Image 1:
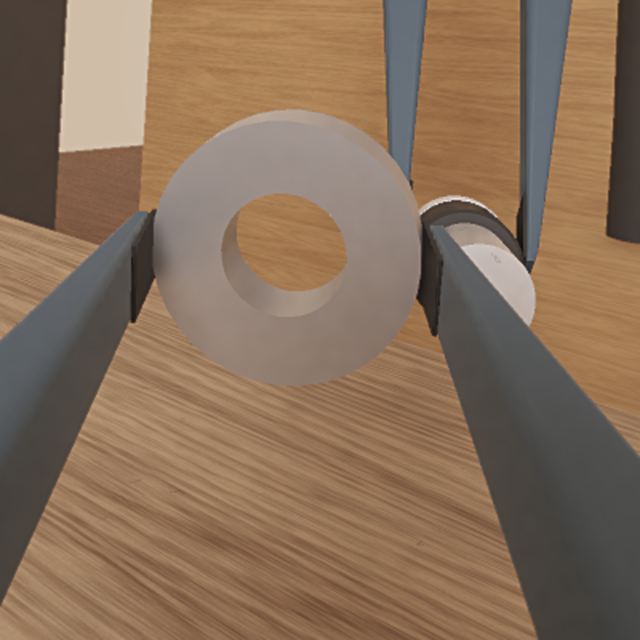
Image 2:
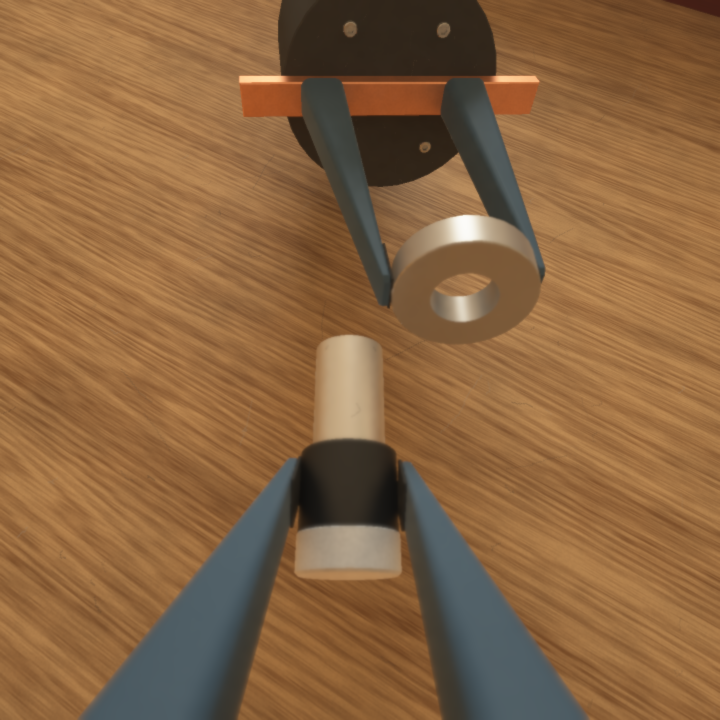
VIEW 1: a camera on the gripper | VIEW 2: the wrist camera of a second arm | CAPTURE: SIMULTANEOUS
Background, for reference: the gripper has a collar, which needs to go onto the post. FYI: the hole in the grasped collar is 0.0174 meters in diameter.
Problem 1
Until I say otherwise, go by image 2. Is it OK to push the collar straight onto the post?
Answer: No. Tilt the collar's back end 11° to the near side, pivoting on its leading end. Shift the collar 29.9 mm left and 4.2 mm to the far side. Then guide it straight on.
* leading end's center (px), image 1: (294, 234)
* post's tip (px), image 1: (480, 298)
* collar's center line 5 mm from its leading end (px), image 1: (288, 245)
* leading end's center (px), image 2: (464, 298)
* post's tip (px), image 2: (349, 351)
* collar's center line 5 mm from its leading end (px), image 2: (462, 284)
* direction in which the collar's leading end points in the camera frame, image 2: [-0.02, 0.79, -0.61]
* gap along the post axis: 11.1 mm
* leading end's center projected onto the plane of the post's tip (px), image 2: (469, 337)
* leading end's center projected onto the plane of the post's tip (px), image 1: (302, 225)

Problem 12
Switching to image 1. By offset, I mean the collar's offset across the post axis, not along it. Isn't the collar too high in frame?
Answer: Yes

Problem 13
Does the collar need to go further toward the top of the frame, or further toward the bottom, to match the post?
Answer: Further toward the bottom
